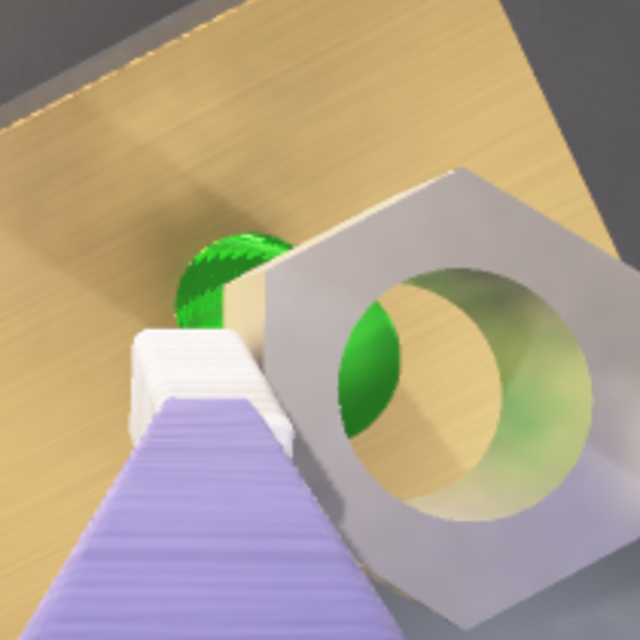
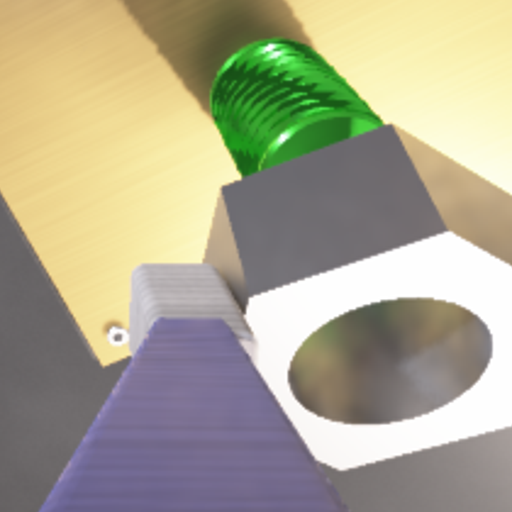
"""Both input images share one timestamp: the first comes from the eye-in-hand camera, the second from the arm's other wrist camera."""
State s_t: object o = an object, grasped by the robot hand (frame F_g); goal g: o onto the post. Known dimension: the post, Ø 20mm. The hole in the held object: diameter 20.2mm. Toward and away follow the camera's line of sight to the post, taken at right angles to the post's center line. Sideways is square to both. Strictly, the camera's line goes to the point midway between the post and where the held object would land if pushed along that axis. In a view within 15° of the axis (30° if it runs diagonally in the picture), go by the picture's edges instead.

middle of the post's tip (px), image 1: [312, 364]
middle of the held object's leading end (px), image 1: [392, 390]
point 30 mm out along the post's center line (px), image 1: [411, 453]
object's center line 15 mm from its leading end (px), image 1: [454, 392]
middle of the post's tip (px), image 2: [332, 182]
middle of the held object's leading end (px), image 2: [343, 250]
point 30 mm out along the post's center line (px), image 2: [423, 308]
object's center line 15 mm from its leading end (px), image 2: [382, 350]
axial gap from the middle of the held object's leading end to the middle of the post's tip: 15 mm
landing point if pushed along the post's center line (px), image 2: [305, 191]
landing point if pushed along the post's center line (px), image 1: [344, 351]

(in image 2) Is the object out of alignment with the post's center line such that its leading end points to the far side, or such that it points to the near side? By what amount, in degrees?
near side, 11.6°

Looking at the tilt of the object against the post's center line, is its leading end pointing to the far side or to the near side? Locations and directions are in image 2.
near side

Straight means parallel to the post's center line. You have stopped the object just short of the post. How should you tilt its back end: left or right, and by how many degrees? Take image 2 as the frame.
Right, 8.6°

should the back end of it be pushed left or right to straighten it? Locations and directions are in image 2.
right

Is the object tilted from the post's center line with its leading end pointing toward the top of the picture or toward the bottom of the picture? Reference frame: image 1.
down
